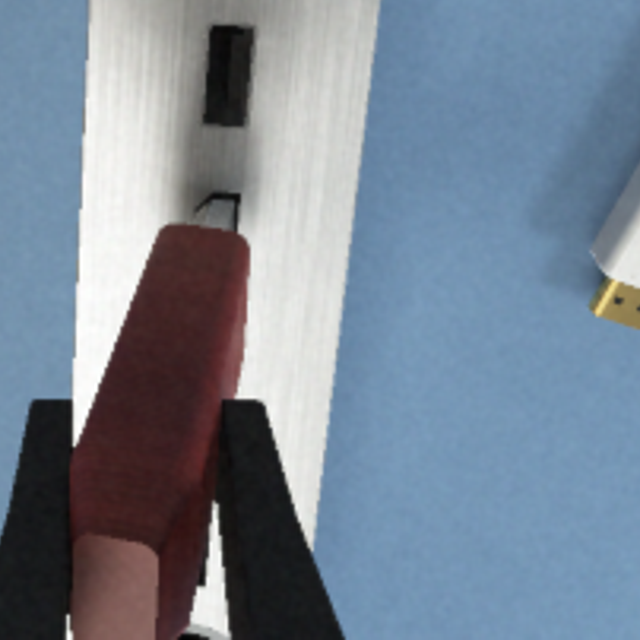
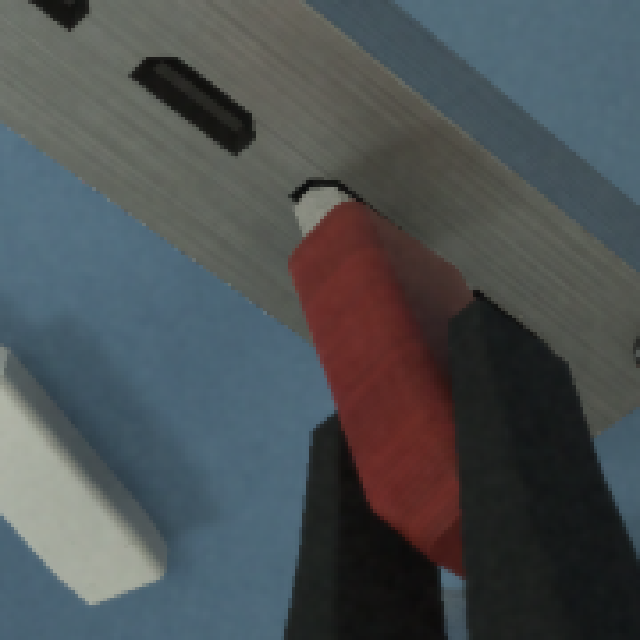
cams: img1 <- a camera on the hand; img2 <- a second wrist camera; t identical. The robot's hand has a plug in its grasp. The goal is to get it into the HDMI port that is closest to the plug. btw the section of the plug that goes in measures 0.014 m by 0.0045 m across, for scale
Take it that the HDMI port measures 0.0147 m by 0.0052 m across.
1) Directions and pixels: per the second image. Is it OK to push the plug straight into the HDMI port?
No. Tilt the plug's tail end 12° left and 7° away from the camera, pivoting on its tip. Then push it straight in.
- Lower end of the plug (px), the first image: (213, 253)
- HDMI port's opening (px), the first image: (214, 247)
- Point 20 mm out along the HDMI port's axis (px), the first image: (230, 366)
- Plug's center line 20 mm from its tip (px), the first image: (183, 358)
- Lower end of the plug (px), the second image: (355, 224)
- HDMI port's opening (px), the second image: (355, 220)
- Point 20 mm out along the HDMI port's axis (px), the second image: (357, 351)
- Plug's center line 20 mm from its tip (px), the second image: (402, 332)
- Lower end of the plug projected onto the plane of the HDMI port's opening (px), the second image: (355, 218)
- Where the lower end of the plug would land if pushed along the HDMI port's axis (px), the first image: (212, 248)
